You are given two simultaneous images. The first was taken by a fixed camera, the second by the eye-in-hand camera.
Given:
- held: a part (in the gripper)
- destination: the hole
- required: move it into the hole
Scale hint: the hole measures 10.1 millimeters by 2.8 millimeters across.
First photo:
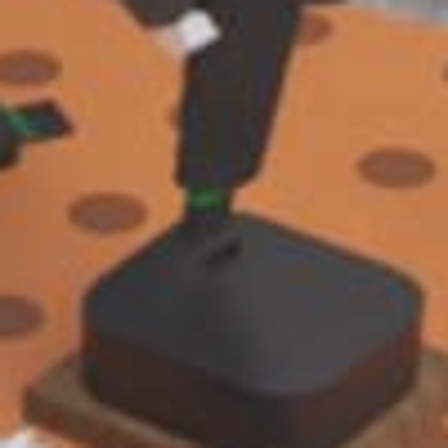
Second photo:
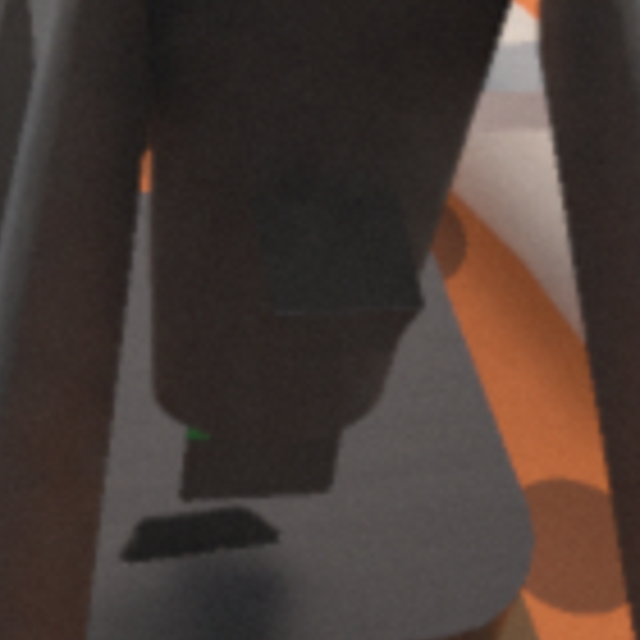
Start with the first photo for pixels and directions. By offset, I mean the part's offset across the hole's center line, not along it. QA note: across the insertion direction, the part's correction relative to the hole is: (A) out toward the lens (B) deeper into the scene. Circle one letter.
B

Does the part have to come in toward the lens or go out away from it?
out

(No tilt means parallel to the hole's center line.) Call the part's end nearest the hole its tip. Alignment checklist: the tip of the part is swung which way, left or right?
left

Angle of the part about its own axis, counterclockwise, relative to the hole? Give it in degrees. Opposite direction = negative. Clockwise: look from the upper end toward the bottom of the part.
-7

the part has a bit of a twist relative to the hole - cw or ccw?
cw

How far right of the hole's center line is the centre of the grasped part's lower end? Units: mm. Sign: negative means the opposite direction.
-2
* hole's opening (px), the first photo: (218, 257)
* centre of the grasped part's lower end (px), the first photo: (207, 234)
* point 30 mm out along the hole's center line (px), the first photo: (228, 47)
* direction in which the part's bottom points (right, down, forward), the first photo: [-0.06, 0.78, 0.63]
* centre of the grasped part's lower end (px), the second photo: (252, 484)
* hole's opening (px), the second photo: (198, 532)
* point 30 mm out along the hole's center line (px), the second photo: (288, 224)
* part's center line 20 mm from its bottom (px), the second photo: (288, 256)
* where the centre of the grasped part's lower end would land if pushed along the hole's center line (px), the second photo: (239, 527)
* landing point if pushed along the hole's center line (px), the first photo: (206, 266)
